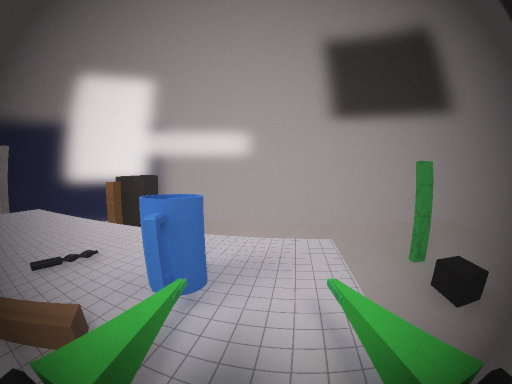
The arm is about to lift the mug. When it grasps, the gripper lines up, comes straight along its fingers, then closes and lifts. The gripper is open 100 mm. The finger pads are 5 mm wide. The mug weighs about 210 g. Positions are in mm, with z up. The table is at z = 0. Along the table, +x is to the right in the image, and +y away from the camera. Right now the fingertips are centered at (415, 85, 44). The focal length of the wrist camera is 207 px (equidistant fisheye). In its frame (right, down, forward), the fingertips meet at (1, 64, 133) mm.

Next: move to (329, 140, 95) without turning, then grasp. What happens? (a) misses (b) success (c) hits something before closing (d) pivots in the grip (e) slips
e

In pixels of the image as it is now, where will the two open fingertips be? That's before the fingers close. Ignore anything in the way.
(125, 201) and (216, 202)

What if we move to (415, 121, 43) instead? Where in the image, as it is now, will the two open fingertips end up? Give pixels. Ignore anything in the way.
(199, 264) and (314, 264)

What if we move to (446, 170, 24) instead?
(239, 263) and (327, 260)

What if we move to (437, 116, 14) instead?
(225, 295) and (335, 291)

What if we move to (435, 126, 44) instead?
(222, 262) and (333, 259)
